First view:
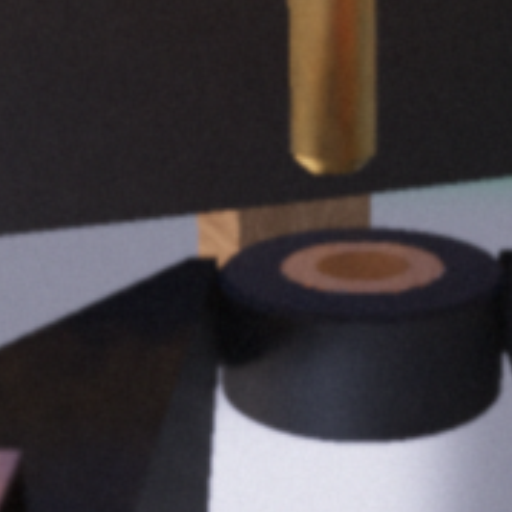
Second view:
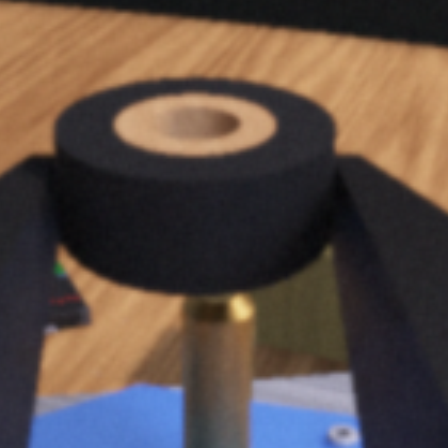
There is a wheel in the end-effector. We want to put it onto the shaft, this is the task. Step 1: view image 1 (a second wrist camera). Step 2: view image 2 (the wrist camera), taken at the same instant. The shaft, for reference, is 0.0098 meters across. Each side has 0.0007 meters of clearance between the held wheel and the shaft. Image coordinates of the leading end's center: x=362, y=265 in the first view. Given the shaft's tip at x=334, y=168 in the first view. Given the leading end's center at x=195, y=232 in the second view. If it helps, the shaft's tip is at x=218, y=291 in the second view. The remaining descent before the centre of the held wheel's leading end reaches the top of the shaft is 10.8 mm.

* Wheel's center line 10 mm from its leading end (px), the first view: x=362, y=344
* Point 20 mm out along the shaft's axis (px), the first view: x=334, y=327
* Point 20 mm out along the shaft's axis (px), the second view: x=219, y=151
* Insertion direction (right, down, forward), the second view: [0.00, 0.90, 0.43]
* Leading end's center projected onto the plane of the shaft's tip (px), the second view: x=195, y=307
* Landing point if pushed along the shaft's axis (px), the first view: x=362, y=175
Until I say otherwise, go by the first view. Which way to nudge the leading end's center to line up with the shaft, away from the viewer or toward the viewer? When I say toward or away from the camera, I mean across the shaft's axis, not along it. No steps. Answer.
Away
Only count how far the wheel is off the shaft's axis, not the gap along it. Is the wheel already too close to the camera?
Yes
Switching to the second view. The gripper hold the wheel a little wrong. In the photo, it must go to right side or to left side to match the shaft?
Right side
